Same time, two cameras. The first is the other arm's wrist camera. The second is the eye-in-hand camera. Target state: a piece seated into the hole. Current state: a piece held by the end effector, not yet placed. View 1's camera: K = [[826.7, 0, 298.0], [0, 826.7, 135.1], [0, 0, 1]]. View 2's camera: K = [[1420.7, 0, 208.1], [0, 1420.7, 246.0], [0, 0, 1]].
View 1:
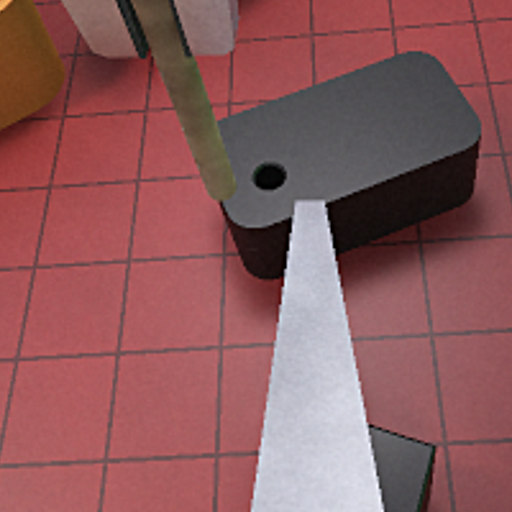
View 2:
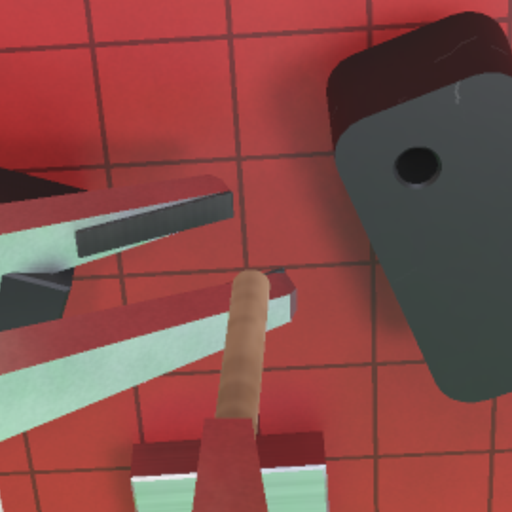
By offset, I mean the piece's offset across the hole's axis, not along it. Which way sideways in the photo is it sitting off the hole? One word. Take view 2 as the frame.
left
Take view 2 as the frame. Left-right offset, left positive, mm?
26.8 mm
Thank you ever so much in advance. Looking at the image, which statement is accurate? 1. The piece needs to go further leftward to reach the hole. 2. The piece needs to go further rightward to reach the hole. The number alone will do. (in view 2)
2
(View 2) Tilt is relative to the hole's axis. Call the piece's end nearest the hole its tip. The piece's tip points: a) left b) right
b
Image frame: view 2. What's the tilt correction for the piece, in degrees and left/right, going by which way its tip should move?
4.1° left
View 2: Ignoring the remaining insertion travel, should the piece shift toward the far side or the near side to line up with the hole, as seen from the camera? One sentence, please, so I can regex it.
It should shift toward the far side.
